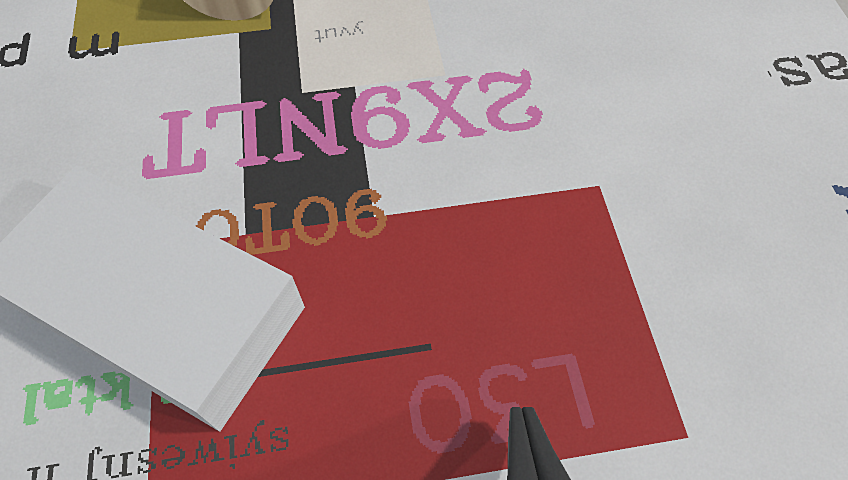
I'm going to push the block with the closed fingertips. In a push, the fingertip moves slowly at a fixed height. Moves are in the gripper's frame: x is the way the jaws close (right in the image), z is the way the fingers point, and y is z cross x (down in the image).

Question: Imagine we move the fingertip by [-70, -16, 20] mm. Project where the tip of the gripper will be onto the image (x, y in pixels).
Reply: [191, 304]

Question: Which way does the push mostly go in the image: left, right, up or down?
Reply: left

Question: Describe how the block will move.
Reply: It slides along with almost no turn.

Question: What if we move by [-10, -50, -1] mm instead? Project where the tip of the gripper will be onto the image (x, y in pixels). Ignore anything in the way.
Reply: [478, 185]
